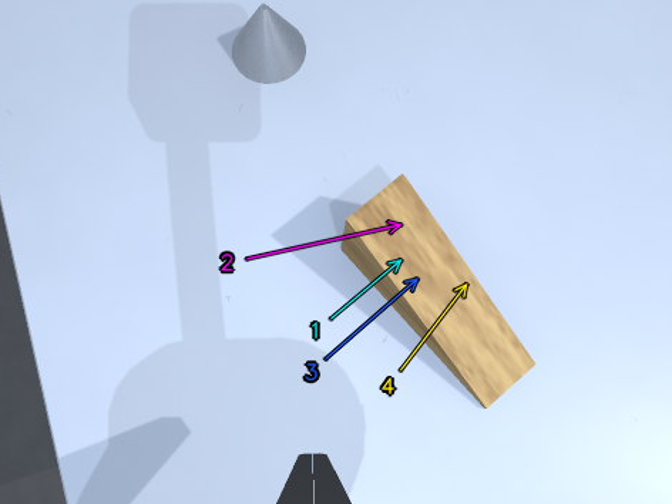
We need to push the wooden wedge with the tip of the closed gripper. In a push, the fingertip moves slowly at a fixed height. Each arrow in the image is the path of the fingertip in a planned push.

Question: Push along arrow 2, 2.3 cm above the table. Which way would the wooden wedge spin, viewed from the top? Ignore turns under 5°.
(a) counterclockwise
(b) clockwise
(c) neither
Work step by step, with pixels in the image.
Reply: The push goes from (246, 258) to (400, 224).
In the image, it goes mostly right.
The center of mass is at (420, 276). Projected to the push's height, it's at (426, 269).
The push's line passes above the center of mass.
Pushing right, above the center of mass, turns it clockwise.
Answer: b
